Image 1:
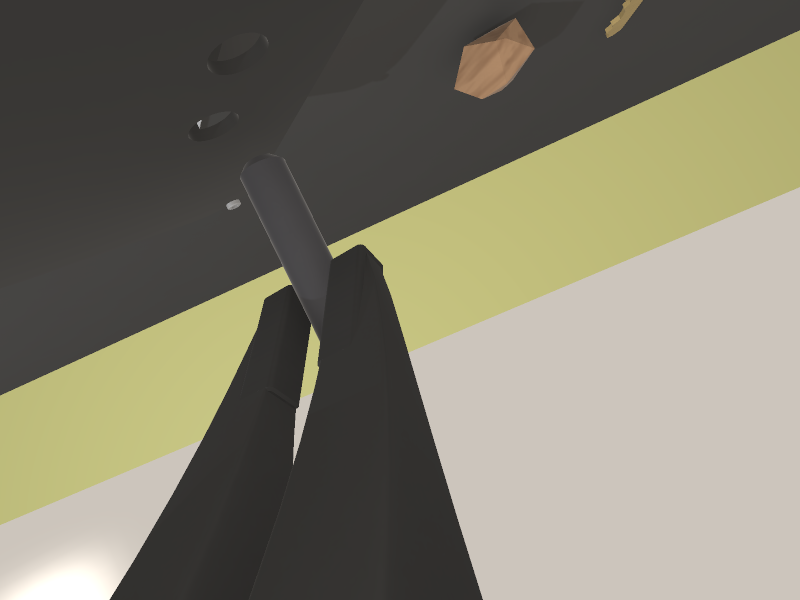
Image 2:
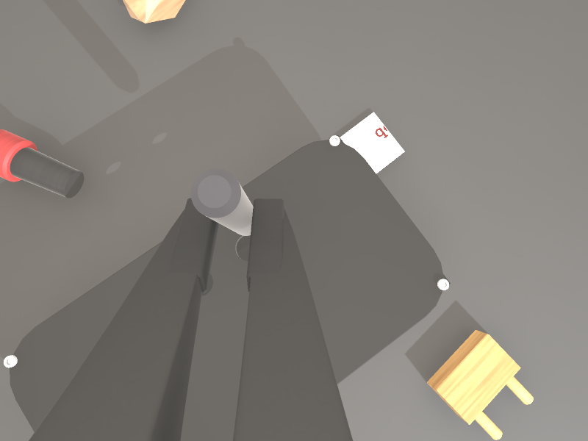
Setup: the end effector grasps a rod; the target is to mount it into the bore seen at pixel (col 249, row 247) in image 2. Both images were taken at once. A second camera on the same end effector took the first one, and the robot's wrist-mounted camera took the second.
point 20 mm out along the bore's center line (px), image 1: [264, 220]
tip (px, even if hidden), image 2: [246, 222]
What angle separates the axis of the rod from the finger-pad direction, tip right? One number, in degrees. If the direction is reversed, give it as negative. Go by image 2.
0
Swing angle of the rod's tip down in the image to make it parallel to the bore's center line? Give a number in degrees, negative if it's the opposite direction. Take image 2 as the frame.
4
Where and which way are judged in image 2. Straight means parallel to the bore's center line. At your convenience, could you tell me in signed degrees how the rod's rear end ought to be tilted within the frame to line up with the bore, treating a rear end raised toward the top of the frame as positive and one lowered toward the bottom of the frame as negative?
+4°
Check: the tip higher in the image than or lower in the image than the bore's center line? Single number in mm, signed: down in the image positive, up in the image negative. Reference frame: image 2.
-8
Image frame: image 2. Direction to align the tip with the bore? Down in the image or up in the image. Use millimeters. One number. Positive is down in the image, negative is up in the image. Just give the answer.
8
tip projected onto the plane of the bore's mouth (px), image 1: [241, 129]
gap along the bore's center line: 7 mm
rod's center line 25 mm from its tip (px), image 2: [237, 214]
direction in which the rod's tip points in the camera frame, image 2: [-0.03, 0.09, 1.00]
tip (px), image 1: [259, 162]
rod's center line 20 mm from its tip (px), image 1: [302, 249]
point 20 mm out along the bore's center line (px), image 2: [243, 241]
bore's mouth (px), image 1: [213, 126]
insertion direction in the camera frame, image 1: [-0.47, -0.88, -0.04]
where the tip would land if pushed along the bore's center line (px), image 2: [248, 225]
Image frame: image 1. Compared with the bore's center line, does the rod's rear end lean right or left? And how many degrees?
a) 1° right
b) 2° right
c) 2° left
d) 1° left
c
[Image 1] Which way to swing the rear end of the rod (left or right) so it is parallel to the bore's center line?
right
